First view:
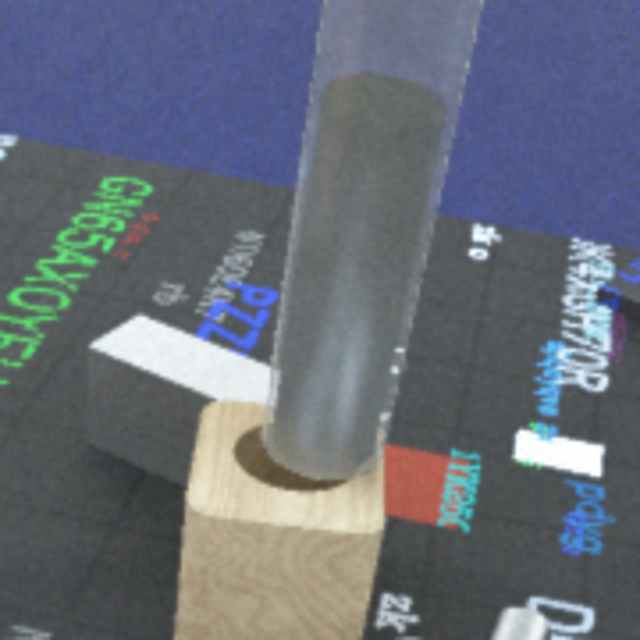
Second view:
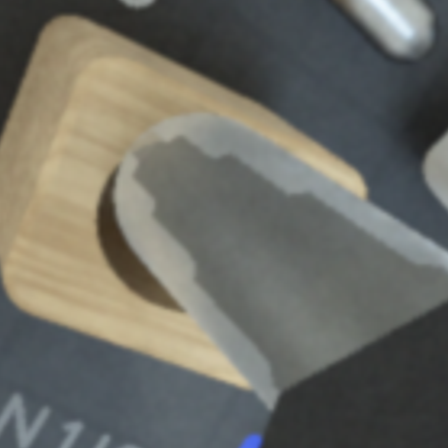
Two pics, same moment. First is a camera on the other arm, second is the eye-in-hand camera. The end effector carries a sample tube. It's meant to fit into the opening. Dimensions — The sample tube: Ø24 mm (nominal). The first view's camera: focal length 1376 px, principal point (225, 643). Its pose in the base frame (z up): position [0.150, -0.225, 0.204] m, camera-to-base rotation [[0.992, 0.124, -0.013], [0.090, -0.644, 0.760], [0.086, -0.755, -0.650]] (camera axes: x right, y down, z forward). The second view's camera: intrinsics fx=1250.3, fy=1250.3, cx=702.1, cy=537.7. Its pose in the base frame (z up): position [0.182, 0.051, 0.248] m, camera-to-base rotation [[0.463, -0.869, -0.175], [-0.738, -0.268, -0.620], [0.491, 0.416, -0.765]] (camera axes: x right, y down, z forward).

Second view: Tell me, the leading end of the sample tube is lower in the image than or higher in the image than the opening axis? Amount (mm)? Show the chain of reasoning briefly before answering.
Tip at (205, 200), opening at (192, 228)
Gap along the axis ≈ 2.6 mm
Pushed straight in, it lands at (202, 196)
Its miss has a component of 29.9 px up in the image
Scale that way ≈ 7.18 px/mm
Offset = 29.9 / 7.18 = 4.2 mm
=> 4.2 mm higher
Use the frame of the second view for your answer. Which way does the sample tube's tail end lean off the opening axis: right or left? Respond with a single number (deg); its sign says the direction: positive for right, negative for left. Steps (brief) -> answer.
Tip at (205, 200)
50 mm back along its center line: (321, 300)
If it were straight, that would be at (291, 296)
The difference has a component of 29.4 px right
At about 9.23 px/mm, that's 29.4 / 9.23 = 3.2 mm
Its tail end leans asin(3.2 / 50) = 4° that way, so its tip points left
=> 4
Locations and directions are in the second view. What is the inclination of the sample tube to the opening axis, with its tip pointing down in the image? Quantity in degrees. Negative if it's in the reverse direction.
-1
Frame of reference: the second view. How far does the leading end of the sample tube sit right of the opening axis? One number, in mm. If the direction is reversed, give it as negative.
2.2
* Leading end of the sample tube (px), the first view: (321, 446)
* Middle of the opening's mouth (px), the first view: (296, 455)
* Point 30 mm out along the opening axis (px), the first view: (316, 317)
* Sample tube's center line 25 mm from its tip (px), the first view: (341, 335)
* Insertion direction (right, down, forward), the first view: [-0.09, 0.75, 0.65]
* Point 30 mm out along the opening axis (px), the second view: (235, 282)
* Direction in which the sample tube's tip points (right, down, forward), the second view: [-0.55, -0.42, 0.73]
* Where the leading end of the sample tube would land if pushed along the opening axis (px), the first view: (320, 457)
